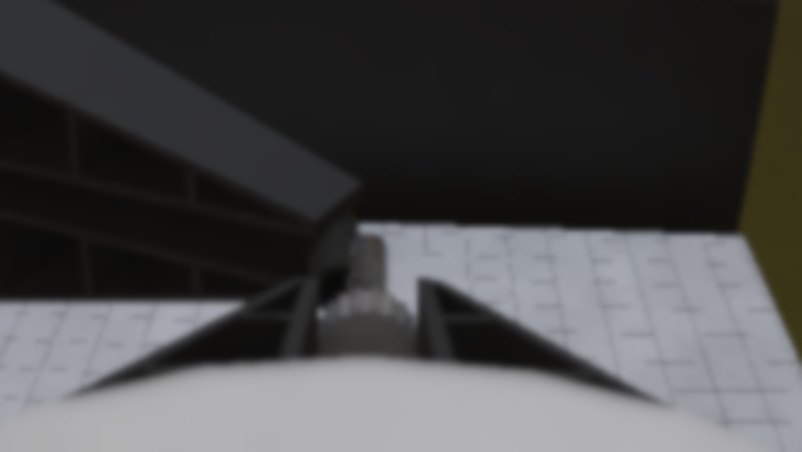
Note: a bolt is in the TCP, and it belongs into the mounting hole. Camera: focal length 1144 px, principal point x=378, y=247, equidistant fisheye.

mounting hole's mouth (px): x=339, y=289
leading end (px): x=368, y=247
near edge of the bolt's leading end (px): x=366, y=232
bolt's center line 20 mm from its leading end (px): x=367, y=311
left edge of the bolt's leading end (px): x=351, y=249
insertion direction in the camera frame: [-0.10, -0.49, 0.87]
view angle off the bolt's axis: 28°
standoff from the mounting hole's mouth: 3.6 mm
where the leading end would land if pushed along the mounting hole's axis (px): x=366, y=237
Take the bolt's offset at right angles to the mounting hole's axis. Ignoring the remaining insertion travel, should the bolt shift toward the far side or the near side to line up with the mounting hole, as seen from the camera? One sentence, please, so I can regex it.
It should shift toward the far side.
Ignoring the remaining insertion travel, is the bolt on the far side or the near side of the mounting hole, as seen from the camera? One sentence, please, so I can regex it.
It is on the near side.
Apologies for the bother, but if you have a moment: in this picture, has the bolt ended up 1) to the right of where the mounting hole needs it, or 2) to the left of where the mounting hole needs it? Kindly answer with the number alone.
1
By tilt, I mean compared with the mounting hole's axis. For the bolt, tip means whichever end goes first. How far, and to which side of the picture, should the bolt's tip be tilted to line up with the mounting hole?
5° to the left
